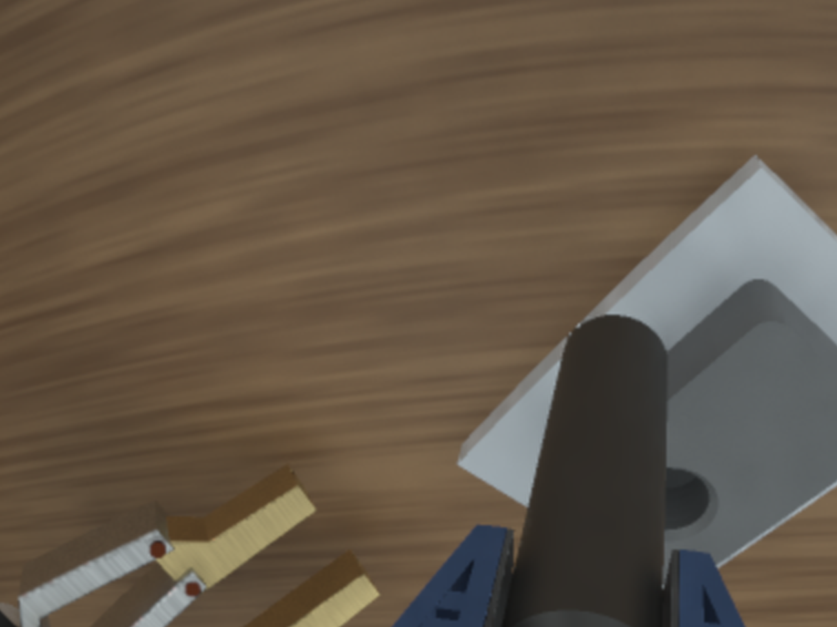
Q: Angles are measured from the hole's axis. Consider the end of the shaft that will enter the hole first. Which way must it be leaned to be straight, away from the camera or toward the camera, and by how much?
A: Toward the camera, 3°

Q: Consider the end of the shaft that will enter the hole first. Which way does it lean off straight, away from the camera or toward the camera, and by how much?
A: Away from the camera, 3°

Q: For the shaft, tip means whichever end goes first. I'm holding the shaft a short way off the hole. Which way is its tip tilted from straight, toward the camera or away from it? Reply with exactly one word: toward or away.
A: away

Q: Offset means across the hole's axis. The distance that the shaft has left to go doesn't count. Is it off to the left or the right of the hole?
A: left

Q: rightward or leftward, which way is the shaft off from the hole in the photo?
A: leftward

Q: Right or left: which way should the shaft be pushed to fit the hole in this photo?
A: It should be pushed to the right.

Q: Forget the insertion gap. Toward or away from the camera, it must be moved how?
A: Away from the camera

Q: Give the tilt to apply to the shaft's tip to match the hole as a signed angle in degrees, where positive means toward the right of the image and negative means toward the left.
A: -3°
